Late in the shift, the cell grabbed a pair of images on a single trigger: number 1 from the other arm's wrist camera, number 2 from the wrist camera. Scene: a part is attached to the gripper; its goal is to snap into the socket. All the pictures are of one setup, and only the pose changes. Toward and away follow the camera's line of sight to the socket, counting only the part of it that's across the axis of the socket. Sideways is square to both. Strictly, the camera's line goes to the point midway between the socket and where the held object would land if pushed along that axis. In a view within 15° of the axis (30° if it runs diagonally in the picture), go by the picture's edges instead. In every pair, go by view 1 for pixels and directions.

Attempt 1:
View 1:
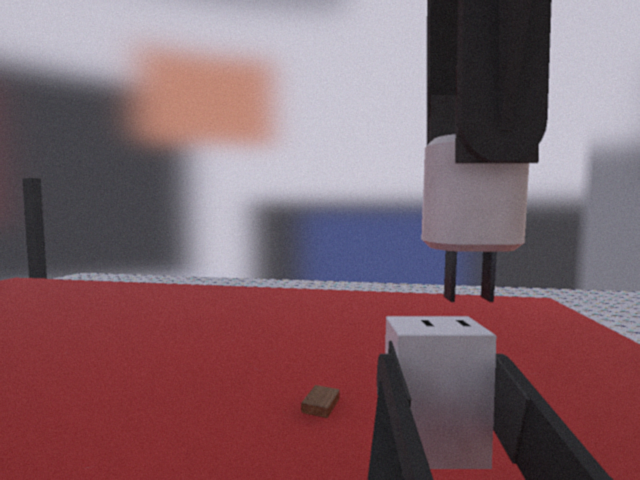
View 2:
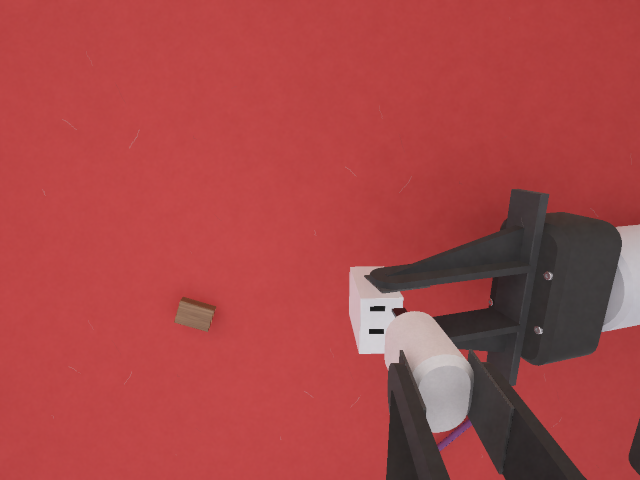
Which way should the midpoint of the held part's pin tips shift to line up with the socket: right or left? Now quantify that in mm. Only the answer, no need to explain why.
left, 7.2 mm

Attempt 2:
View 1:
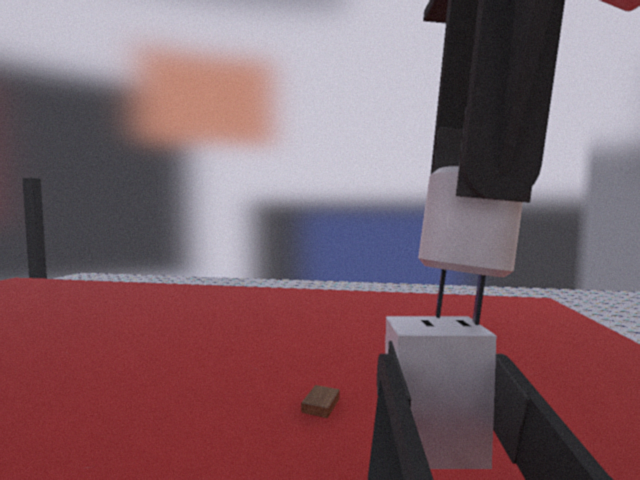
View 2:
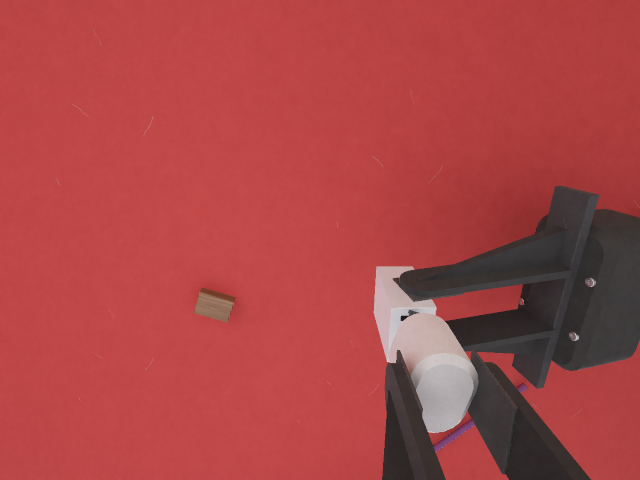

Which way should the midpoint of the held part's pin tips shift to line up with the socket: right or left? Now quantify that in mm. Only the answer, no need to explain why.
left, 3.7 mm

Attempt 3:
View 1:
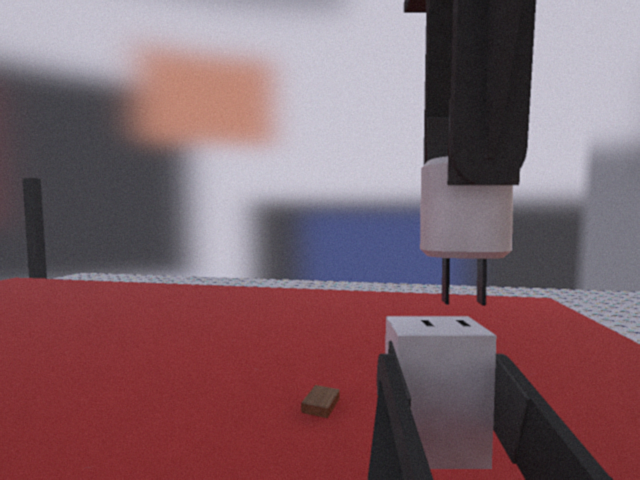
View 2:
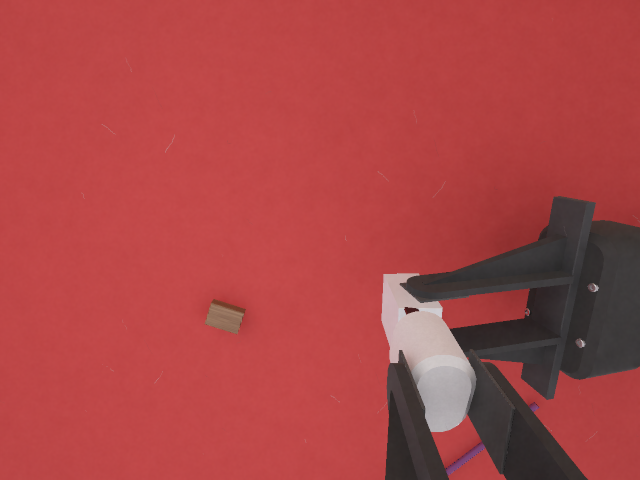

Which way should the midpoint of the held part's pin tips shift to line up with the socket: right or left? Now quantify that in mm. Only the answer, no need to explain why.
left, 5.9 mm

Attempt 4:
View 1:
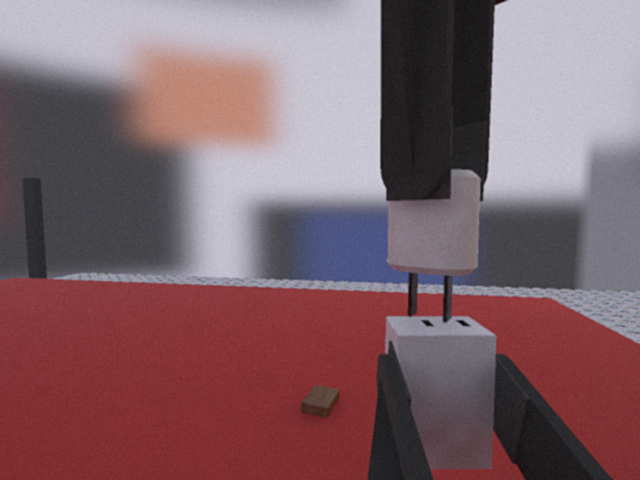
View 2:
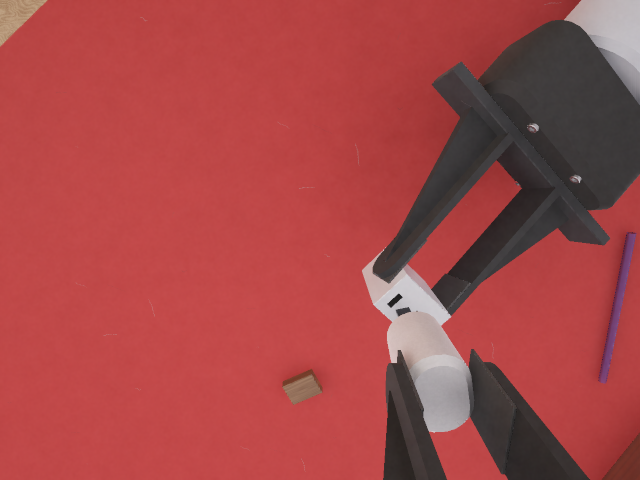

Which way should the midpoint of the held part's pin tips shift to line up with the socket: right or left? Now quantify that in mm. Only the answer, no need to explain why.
right, 5.5 mm
